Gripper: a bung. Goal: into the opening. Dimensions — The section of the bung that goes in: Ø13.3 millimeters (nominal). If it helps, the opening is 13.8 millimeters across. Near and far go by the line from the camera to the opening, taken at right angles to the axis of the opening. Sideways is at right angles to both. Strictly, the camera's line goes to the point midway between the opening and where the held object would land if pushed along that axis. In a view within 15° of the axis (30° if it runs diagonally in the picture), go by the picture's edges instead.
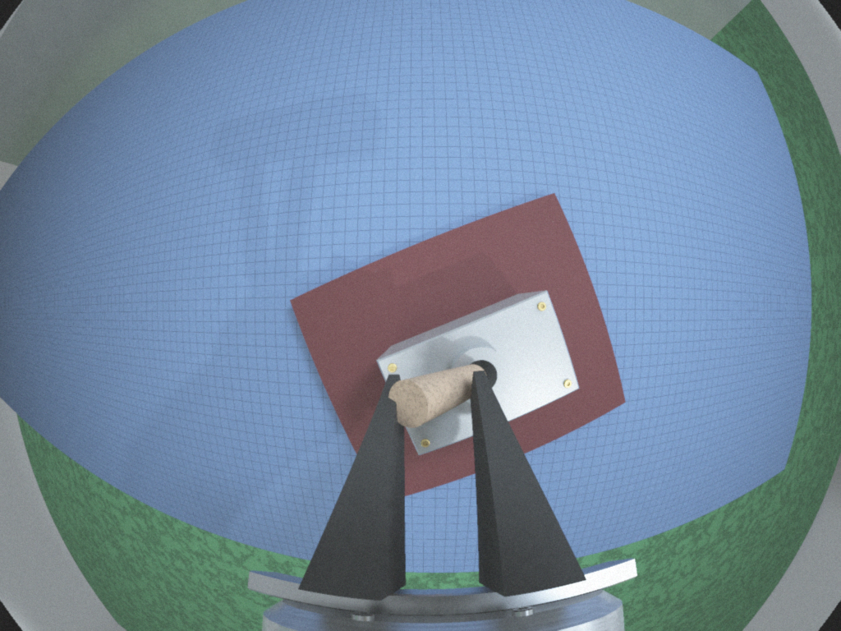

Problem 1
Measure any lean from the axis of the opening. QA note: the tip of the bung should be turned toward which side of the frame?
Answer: Left

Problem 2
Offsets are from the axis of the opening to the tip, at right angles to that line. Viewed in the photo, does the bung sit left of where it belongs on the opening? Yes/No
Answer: Yes

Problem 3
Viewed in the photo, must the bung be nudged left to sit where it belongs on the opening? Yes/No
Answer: No

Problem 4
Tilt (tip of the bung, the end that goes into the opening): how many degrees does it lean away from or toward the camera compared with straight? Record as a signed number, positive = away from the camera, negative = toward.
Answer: 20°

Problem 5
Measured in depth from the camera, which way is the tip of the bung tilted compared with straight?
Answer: Away from the camera
